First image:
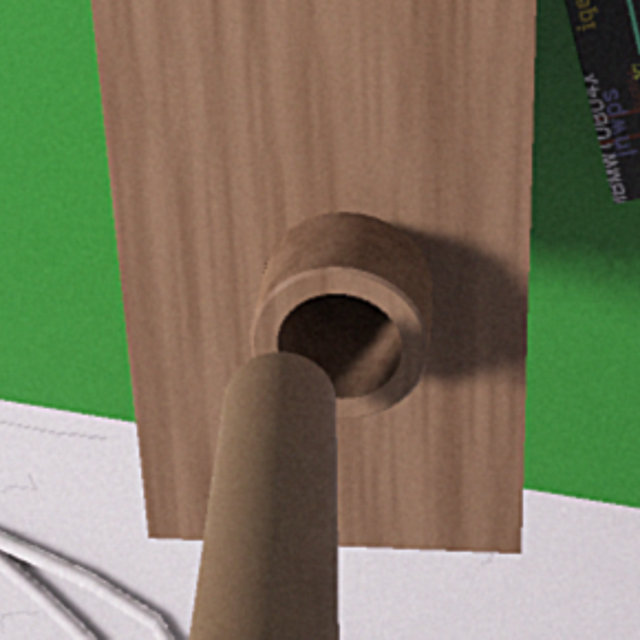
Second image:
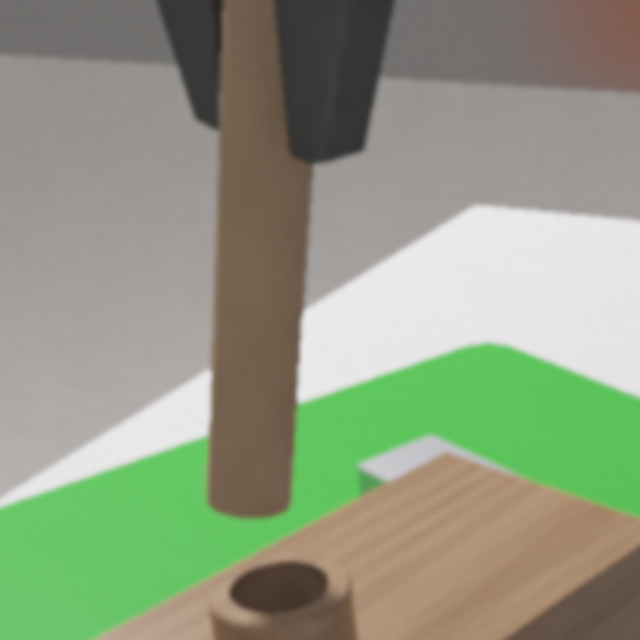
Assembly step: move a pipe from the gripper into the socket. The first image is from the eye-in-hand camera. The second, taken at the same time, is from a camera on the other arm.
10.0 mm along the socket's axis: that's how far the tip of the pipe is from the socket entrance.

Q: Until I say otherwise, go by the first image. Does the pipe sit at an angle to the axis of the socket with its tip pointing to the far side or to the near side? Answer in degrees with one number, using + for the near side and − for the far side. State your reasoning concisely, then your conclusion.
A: If it were straight, the pipe would be seen about 38° from end-on
It's seen about 29° from end-on
Its back end leans 38 - 29 = 9° to the near side, so its tip points to the far side
Final answer: -9
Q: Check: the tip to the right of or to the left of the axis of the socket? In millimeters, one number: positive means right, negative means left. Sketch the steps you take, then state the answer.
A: Tip at [280, 403], socket at [339, 347]
Gap along the axis ≈ 10.0 mm
Pushed straight in, it lands at [292, 339]
Its miss has a component of 47.6 px left
Scale that way ≈ 10.33 px/mm
Offset = 47.6 / 10.33 = 4.6 mm
Final answer: -4.6
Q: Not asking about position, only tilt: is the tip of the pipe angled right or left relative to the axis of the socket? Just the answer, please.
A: left
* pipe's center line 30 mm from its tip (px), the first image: [265, 618]
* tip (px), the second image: [248, 501]
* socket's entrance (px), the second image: [279, 586]
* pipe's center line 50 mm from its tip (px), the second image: [270, 72]
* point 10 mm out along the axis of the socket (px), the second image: [269, 514]
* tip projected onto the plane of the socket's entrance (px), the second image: [259, 572]
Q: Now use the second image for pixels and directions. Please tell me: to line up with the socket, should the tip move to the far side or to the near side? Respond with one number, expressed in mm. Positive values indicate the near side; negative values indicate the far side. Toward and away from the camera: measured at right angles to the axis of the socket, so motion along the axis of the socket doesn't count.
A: 4.1
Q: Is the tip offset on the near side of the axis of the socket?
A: no
